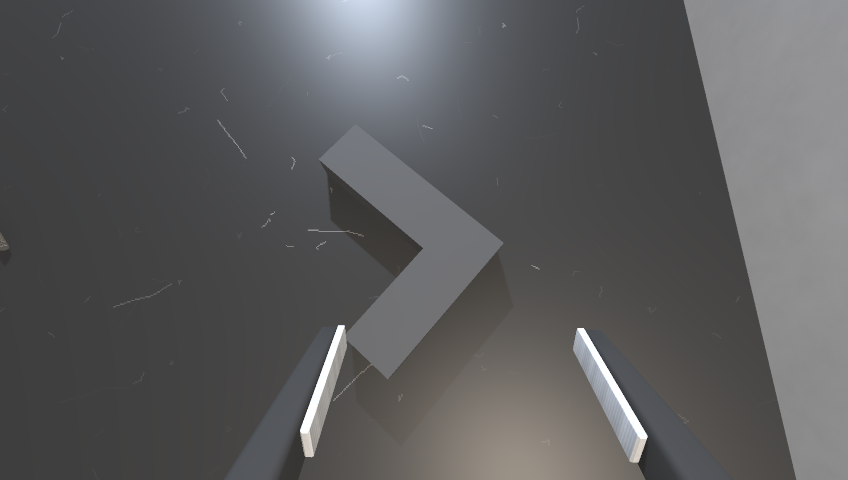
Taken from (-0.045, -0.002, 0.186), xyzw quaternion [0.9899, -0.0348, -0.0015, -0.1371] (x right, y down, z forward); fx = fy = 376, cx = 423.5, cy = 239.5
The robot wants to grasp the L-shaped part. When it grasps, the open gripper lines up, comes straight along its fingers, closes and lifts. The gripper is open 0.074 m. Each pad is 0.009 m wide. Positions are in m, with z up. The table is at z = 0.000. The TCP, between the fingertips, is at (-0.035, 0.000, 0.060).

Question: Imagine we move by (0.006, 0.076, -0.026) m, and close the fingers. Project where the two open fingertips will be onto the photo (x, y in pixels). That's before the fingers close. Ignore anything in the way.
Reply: (369, 162) and (535, 163)

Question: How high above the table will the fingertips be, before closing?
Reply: 0.033 m

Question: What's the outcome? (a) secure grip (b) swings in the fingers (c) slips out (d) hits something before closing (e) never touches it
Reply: e

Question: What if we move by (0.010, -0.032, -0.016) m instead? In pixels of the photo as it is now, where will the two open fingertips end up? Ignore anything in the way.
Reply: (384, 431) and (601, 434)

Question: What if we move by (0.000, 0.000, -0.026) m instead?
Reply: (360, 337) and (549, 339)
